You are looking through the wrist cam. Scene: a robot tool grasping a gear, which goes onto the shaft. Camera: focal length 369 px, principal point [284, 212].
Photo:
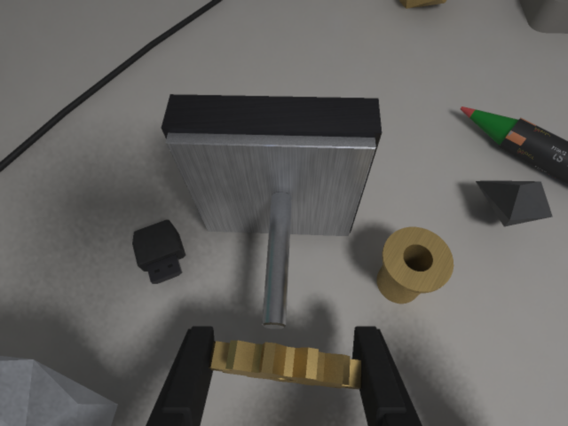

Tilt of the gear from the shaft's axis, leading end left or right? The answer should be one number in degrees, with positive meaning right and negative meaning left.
4
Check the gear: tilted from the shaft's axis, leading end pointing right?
Yes
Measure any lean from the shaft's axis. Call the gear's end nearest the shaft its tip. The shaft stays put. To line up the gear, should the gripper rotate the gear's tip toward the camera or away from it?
Rotate the tip 2° away from the camera.
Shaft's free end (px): [273, 326]
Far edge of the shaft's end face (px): [273, 328]
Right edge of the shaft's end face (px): [284, 327]
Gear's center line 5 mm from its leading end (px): [284, 370]
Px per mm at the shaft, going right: 3.0
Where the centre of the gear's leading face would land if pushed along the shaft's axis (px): [287, 329]
